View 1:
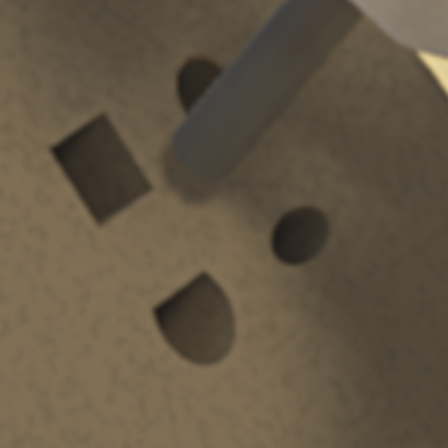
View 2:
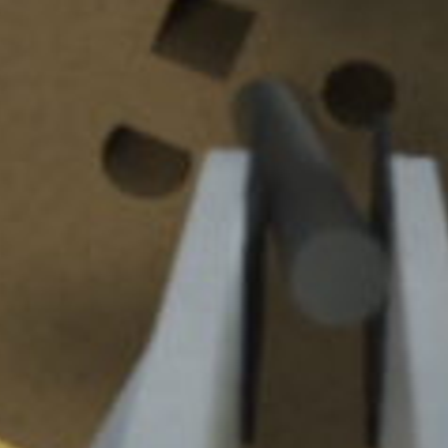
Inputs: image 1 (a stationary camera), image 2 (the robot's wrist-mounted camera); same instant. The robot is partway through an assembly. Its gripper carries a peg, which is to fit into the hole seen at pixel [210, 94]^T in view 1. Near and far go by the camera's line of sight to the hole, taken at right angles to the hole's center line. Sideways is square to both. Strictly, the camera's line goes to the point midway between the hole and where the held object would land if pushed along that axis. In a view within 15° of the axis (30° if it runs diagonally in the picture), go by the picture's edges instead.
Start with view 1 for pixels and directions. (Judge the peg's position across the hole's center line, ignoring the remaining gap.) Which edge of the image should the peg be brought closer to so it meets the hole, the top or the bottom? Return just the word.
top
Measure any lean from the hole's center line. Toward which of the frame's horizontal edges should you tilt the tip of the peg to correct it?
Toward the top edge
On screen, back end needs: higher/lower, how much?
Lower, 15°
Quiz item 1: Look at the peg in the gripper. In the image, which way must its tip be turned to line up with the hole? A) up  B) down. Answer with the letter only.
A
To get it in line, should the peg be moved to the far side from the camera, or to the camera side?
To the far side from the camera, 10 mm.
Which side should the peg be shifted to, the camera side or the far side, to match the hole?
The far side, 10 mm.
